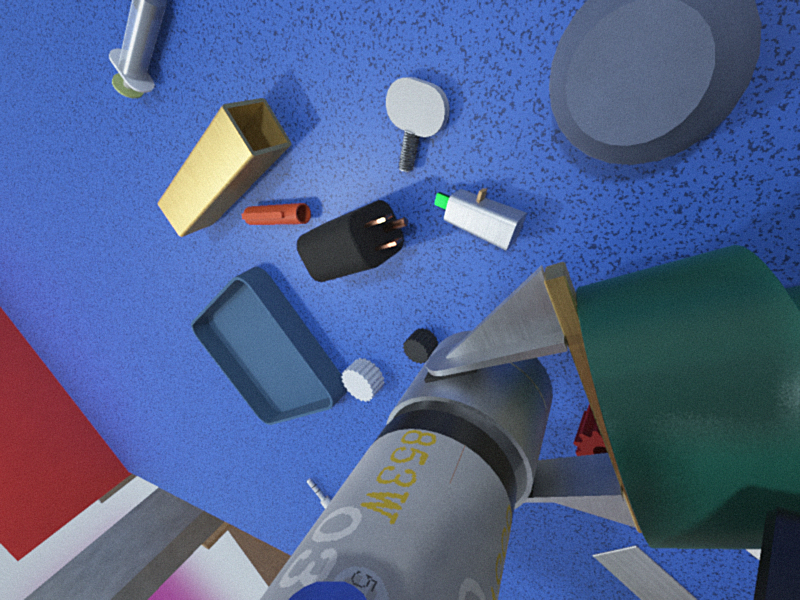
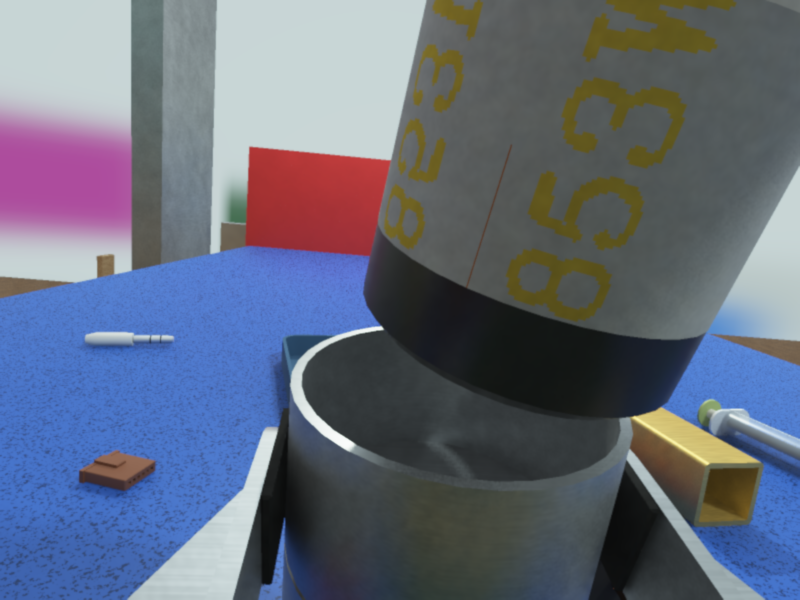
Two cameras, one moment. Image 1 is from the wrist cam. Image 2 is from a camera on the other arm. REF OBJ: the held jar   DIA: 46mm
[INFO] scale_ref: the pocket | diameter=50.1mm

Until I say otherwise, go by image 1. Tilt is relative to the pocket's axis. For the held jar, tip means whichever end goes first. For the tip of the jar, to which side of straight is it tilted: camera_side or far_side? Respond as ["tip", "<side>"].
["tip", "far_side"]
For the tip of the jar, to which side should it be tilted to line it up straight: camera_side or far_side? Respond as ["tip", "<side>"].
["tip", "camera_side"]
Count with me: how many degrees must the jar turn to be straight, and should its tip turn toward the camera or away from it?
10 degrees, toward the camera.
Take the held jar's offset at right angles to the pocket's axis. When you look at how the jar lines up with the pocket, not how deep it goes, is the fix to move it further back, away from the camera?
Yes
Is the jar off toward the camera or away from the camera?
toward the camera
